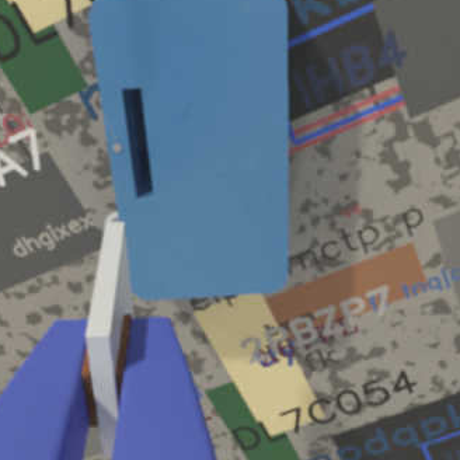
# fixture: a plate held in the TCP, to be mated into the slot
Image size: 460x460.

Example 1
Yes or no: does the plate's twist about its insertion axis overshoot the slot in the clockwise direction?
Yes

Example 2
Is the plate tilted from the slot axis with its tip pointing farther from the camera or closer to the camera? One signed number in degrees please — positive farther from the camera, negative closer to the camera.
2

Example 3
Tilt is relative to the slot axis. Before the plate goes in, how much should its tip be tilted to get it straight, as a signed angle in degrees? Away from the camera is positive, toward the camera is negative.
-2°

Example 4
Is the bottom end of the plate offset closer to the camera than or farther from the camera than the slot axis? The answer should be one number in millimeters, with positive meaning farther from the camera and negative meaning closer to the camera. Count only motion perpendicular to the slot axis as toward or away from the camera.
21.6

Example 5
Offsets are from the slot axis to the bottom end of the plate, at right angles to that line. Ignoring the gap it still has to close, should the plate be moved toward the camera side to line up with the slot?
Yes

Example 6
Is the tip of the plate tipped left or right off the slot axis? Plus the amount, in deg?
Left, 1°
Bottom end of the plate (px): (120, 276)
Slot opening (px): (138, 146)
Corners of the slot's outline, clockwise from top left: (122, 89), (140, 88), (153, 198), (136, 199)
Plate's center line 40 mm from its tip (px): (107, 387)
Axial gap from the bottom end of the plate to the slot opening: 26.1 mm
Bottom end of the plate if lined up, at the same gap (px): (130, 192)
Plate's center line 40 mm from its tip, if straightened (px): (101, 393)
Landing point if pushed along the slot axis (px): (129, 223)
